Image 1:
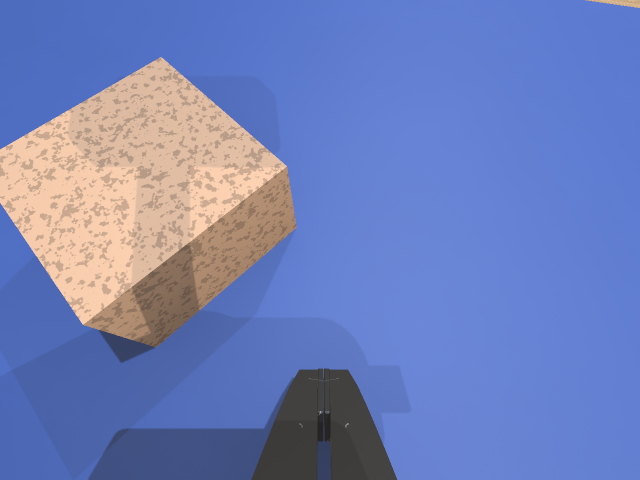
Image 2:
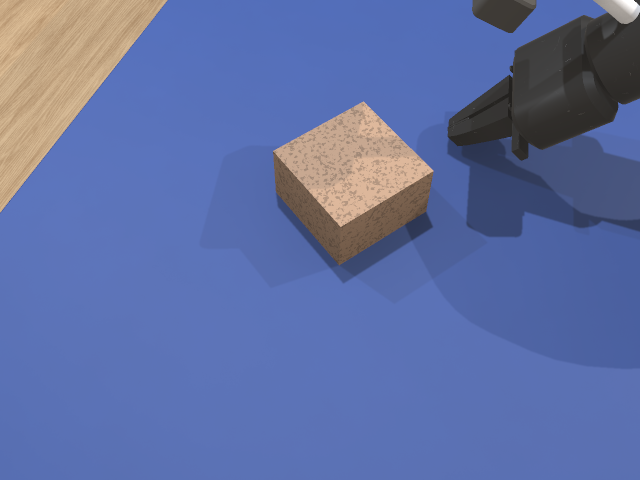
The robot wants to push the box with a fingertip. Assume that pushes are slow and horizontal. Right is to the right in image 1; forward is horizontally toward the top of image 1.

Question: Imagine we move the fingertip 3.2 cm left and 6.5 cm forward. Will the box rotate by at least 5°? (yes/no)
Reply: yes

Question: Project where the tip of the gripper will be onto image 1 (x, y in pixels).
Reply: (247, 214)

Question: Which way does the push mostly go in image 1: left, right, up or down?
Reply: up
